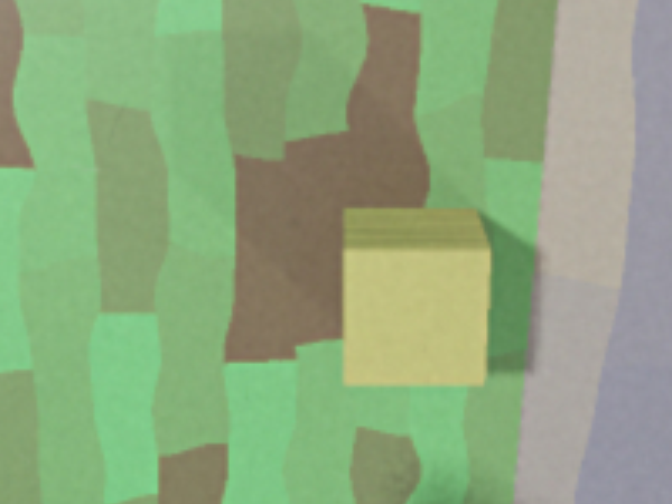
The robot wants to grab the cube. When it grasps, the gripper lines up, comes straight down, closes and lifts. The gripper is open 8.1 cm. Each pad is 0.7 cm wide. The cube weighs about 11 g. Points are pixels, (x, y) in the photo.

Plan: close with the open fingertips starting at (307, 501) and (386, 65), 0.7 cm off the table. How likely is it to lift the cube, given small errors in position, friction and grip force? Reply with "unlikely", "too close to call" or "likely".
too close to call
